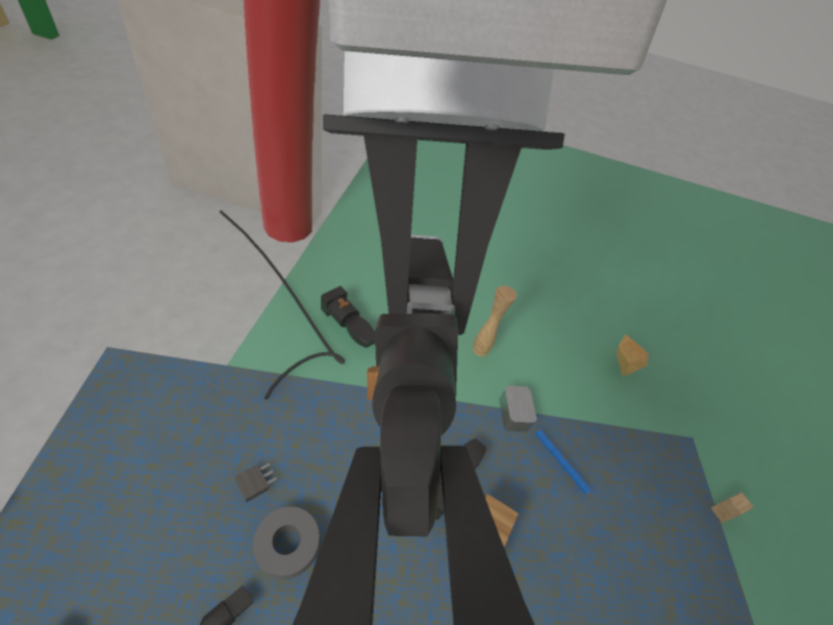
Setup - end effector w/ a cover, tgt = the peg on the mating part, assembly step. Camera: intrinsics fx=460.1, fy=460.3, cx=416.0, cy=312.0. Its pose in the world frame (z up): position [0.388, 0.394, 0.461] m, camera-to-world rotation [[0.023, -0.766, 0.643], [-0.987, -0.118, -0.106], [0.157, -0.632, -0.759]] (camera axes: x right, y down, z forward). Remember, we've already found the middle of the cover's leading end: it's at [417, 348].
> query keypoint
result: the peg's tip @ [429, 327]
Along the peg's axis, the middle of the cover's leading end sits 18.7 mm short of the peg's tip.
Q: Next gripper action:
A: Swing the cover's back end 3° right, pivoting on its leading end. Roll it 5° clockwise, as seen from its back end. Move the cover 5.8 mm right. Then guide it straight on.
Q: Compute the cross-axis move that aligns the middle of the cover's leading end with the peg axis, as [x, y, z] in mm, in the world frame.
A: [0.7, -5.6, 1.7]
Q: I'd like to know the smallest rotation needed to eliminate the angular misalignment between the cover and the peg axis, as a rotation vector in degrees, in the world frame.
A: [1, -1, 3]
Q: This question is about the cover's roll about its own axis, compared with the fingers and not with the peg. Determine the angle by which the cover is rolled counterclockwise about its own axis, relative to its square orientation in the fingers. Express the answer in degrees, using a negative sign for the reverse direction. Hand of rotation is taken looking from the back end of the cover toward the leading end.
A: 0
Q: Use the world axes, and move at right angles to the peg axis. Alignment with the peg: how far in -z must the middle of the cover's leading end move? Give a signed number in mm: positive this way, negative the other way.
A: -1.7
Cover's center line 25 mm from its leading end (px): [415, 379]
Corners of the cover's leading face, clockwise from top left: [378, 313], [456, 313], [454, 382], [380, 381]
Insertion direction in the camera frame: [-0.02, -0.38, 0.92]
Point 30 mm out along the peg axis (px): [433, 360]
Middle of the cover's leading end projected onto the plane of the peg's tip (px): [416, 329]
